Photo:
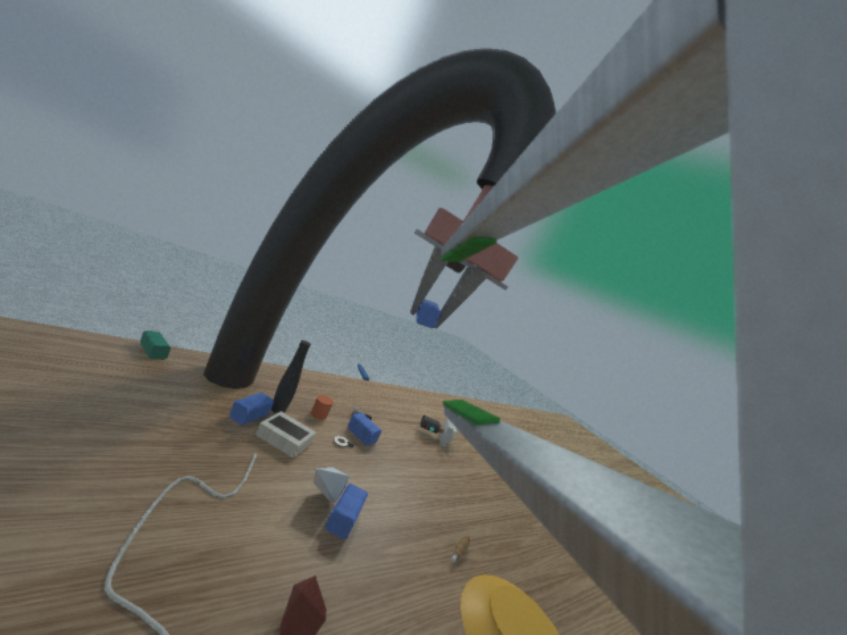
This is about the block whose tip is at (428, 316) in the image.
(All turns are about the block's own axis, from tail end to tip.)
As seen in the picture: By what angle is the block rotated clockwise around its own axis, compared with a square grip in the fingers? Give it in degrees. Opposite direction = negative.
-12
